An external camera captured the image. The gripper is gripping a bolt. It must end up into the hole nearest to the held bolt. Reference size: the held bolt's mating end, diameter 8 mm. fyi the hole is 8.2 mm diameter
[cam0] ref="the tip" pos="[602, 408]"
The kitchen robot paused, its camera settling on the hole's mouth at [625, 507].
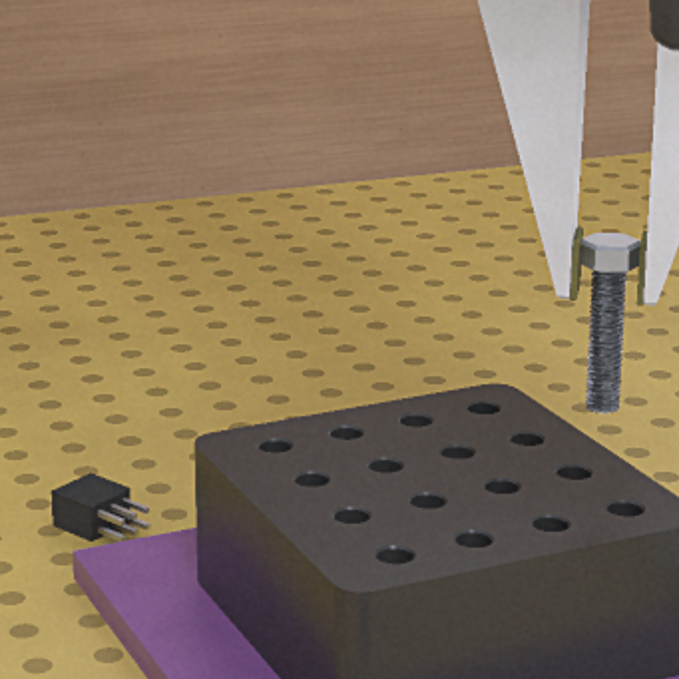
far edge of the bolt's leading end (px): [602, 402]
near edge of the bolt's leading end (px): [601, 413]
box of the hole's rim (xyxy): [607, 500, 643, 515]
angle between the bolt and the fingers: 4°
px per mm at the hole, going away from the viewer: 1.8
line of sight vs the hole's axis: 65°
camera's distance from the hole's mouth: 48.5 cm
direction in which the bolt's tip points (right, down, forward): [0.02, 0.96, 0.29]
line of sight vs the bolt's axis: 69°
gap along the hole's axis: 24.9 mm
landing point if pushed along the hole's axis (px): [597, 505]

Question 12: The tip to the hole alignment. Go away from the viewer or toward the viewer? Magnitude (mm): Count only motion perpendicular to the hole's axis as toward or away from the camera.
0.2 mm toward

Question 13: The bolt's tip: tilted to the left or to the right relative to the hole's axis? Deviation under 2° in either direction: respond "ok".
ok

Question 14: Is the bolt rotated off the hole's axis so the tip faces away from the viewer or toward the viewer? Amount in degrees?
2° toward

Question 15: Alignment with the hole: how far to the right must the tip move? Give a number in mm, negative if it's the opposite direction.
6.4

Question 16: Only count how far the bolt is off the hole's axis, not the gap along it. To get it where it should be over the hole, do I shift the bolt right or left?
right
